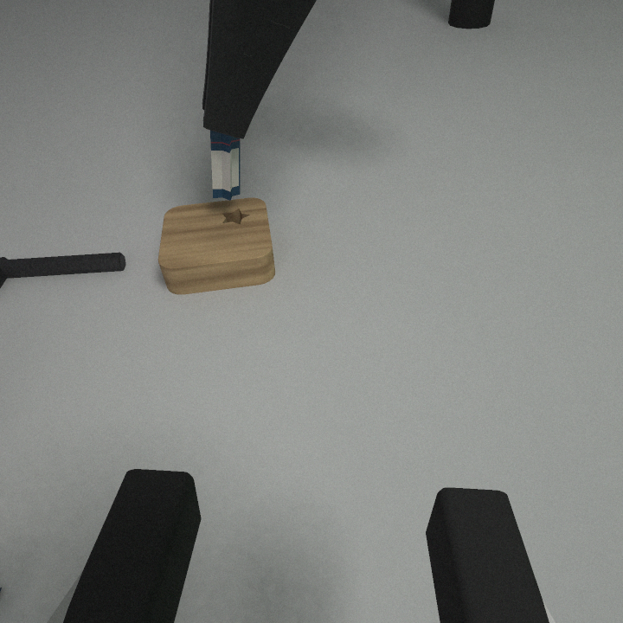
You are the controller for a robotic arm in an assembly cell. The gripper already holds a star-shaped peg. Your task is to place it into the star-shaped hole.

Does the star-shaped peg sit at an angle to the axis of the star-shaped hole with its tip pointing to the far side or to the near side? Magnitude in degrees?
near side, 3 degrees
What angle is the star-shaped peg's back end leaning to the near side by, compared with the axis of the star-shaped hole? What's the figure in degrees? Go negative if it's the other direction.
-3
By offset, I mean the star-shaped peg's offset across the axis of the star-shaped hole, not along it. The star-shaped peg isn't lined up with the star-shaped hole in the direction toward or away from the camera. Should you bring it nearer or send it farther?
Nearer
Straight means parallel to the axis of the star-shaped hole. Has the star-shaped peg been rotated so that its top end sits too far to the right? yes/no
yes
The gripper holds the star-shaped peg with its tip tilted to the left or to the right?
The tip is tilted to the left.
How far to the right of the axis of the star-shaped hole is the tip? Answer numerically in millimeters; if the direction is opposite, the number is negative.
-2.7
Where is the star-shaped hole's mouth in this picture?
(234, 216)
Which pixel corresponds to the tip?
(225, 194)
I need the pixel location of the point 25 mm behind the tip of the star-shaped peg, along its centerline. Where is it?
(224, 145)
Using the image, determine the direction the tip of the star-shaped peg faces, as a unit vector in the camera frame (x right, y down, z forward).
[-0.09, 0.76, 0.64]
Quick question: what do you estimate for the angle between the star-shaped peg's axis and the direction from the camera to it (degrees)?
64 degrees
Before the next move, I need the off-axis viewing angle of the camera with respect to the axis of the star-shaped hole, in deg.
58 degrees
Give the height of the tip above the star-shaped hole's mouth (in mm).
11.3 mm
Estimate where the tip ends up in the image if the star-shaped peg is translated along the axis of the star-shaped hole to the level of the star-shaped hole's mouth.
(228, 213)
